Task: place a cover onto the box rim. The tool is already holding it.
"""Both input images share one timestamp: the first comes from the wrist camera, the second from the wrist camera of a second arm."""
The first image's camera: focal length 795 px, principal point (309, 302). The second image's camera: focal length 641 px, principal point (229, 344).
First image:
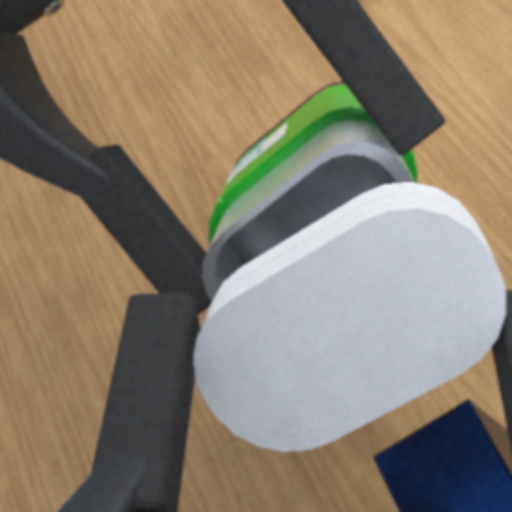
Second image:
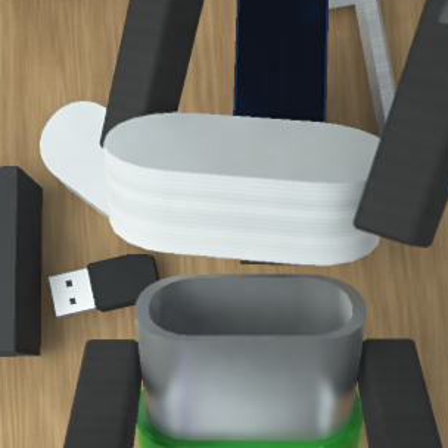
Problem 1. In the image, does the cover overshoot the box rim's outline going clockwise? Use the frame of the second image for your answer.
Yes.

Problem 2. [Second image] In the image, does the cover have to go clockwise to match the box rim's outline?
No.

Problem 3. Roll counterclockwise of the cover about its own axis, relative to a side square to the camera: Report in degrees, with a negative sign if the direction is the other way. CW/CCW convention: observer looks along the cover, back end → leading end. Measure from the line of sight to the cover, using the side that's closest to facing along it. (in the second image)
-4

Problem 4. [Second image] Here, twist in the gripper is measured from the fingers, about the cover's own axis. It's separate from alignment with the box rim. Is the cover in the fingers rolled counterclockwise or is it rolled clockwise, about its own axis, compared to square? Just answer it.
Counterclockwise

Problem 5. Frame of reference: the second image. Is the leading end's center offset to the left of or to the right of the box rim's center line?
Left

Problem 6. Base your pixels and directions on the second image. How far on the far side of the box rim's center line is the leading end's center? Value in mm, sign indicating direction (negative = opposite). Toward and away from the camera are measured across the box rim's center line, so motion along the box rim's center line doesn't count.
8

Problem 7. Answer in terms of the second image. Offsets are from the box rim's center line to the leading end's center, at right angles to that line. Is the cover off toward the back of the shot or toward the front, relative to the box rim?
Toward the back
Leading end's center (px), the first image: (346, 300)
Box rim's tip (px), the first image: (309, 242)
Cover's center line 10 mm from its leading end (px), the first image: (345, 330)
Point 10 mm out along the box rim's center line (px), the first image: (307, 263)
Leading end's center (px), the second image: (244, 222)
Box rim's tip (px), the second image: (250, 304)
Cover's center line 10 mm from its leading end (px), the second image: (248, 159)
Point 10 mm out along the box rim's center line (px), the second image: (251, 248)
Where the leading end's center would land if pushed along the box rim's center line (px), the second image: (244, 279)
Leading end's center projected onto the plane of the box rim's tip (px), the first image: (344, 275)

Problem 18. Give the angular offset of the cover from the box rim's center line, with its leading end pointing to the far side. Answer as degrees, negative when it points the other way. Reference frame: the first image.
-1

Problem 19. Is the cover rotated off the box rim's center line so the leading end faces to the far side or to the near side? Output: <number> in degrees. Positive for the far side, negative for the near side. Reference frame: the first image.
-1
